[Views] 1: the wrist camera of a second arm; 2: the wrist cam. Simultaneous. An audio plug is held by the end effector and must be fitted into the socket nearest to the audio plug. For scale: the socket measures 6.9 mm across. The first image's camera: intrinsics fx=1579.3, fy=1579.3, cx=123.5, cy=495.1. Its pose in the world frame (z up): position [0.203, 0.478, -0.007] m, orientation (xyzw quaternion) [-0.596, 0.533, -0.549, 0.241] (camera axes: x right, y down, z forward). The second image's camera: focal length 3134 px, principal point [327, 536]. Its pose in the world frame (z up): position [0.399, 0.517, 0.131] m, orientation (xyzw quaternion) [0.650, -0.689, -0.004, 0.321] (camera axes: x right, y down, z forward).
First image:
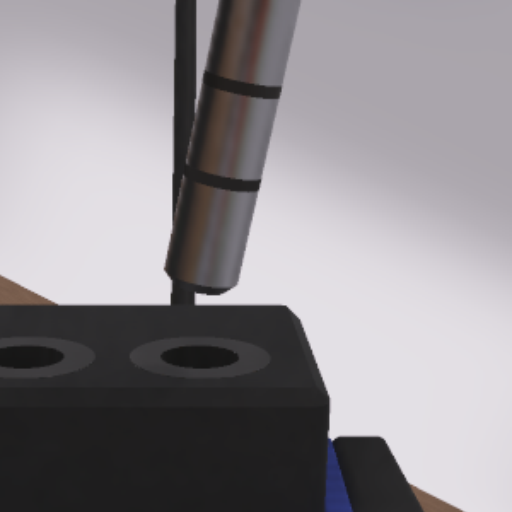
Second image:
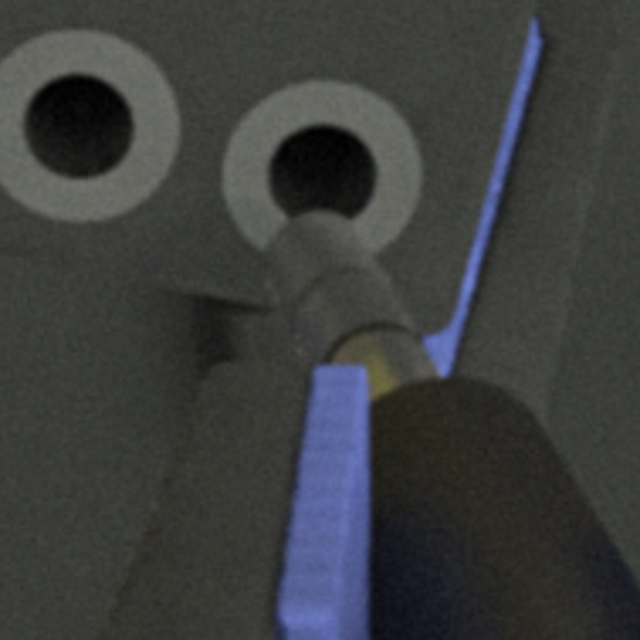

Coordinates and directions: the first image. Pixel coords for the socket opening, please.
[199, 357]

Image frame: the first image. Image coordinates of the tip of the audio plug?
[198, 286]

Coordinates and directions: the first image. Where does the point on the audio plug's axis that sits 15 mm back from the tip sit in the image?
[236, 108]

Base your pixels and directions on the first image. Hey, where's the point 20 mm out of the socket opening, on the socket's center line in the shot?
[204, 124]

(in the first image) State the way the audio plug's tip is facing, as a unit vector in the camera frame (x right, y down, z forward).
[-0.19, 0.91, 0.38]

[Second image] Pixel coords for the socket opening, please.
[322, 176]

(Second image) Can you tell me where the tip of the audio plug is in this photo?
[311, 253]

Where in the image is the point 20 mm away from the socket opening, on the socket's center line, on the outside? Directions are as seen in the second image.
[335, 300]

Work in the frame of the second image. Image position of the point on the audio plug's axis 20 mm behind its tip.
[389, 401]

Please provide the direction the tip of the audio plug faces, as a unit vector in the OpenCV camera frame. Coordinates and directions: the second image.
[-0.22, -0.48, 0.85]

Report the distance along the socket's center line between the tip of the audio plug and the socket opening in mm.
6.9 mm

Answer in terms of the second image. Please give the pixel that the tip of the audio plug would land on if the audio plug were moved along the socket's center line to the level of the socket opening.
[307, 212]

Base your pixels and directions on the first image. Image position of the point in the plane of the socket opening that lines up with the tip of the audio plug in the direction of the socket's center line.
[197, 365]

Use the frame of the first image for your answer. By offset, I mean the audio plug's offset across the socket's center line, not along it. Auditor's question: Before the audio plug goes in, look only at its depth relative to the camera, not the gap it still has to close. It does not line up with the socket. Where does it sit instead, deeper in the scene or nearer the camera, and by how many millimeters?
Nearer the camera, 2.5 mm

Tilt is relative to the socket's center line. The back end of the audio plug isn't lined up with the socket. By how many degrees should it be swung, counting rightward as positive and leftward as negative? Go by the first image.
-11°

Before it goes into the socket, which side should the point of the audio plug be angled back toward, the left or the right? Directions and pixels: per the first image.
It should be angled back toward the right.

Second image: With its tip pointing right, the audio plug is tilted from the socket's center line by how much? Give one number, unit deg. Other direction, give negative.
-10

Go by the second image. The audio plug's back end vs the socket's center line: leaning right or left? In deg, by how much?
10 deg right
